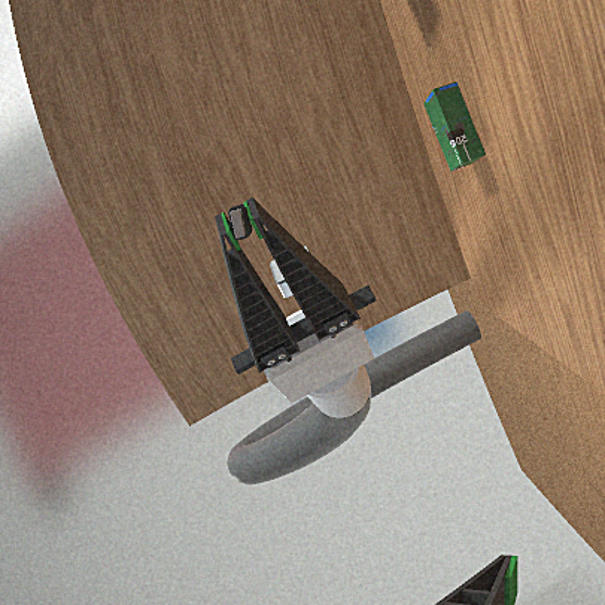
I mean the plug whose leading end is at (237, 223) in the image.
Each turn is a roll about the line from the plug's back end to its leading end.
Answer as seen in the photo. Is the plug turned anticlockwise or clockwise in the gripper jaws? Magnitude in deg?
10 degrees clockwise
